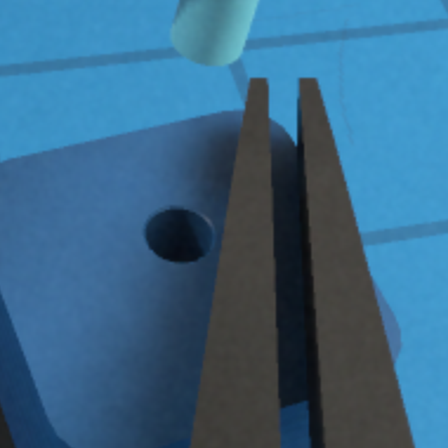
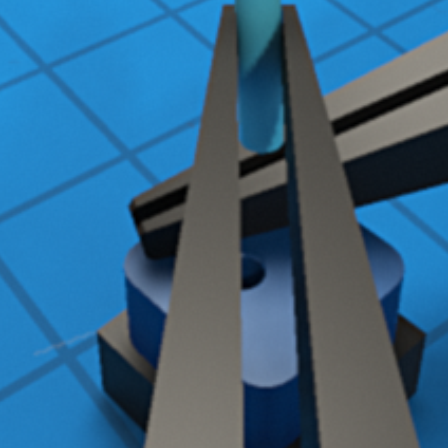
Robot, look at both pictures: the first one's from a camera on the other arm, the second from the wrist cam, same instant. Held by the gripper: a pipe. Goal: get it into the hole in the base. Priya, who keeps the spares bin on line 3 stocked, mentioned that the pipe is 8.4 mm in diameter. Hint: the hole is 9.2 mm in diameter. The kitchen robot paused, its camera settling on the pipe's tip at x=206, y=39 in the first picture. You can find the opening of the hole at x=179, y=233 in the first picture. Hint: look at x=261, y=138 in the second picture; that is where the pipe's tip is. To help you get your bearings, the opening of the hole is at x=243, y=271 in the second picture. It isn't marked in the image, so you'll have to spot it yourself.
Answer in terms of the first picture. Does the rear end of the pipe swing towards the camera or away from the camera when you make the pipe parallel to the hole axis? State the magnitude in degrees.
1° towards
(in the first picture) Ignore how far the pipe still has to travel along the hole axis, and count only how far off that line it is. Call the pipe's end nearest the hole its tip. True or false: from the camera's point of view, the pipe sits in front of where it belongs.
True
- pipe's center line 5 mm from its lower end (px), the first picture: x=216, y=7
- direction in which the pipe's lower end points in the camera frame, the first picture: [-0.23, 0.71, 0.67]
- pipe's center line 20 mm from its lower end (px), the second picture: x=259, y=53
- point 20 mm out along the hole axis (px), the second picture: x=244, y=206
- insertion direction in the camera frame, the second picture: [-0.01, 0.82, 0.58]
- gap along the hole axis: 38.9 mm
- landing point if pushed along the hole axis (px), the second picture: x=257, y=272
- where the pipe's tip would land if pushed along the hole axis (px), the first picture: x=170, y=249
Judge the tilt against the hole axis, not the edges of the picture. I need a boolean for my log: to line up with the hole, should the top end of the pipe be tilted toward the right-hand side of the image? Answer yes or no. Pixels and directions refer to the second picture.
yes
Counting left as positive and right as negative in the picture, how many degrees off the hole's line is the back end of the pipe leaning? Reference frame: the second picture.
3°
